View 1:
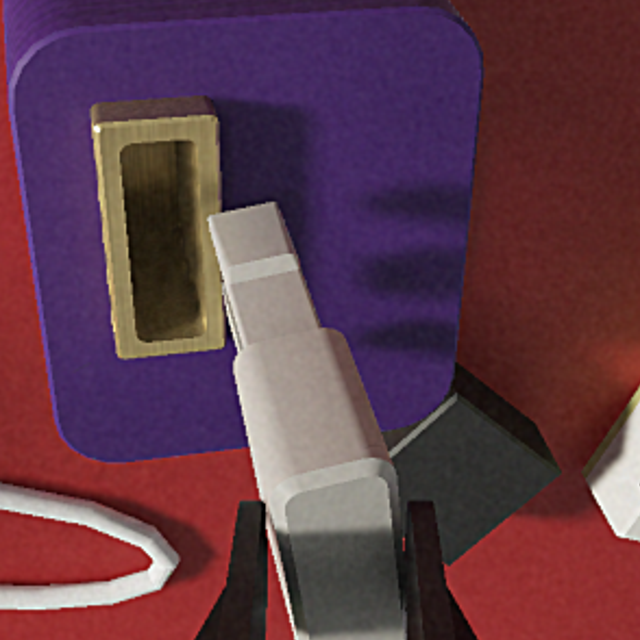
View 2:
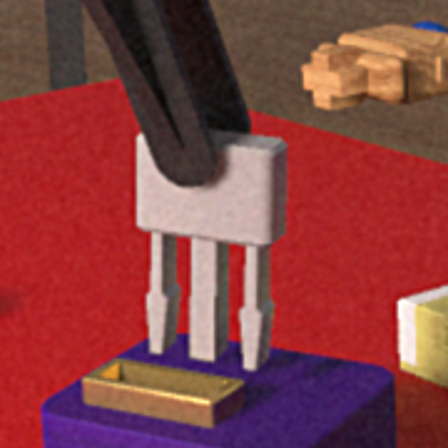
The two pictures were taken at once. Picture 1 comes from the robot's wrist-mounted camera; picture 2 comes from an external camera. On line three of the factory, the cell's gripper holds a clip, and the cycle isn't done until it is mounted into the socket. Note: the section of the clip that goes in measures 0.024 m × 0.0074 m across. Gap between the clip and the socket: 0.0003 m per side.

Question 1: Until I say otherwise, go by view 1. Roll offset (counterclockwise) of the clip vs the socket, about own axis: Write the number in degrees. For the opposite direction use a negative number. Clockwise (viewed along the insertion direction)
8
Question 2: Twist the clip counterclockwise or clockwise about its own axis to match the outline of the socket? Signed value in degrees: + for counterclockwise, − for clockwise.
-8
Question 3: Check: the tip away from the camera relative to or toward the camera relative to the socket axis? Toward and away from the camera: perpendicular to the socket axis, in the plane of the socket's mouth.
away
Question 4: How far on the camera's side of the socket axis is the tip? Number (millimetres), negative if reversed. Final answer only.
-7
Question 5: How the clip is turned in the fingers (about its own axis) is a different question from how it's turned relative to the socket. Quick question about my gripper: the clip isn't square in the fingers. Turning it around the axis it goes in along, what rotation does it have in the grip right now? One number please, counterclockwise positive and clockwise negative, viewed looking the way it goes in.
6°
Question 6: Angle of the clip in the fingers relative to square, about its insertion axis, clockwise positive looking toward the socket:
-6°
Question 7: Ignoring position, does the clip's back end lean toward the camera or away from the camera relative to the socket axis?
away
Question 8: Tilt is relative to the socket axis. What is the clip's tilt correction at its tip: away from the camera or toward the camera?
The tip needs 4° away from the camera.
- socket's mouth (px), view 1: (165, 246)
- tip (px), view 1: (257, 290)
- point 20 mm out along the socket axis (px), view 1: (189, 352)
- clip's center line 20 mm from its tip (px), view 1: (294, 409)
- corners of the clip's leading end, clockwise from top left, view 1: (207, 216), (277, 200), (302, 356), (239, 371)
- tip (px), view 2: (209, 354)
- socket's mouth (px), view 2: (162, 378)
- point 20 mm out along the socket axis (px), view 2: (156, 278)
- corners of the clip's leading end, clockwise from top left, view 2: (150, 351), (165, 338), (269, 356), (255, 370)
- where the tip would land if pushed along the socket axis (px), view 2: (210, 366)
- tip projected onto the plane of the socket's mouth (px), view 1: (253, 278)
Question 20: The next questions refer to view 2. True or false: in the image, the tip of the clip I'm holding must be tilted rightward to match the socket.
True
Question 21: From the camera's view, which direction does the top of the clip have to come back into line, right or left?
Left
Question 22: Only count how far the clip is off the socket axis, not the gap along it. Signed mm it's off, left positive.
-9 mm
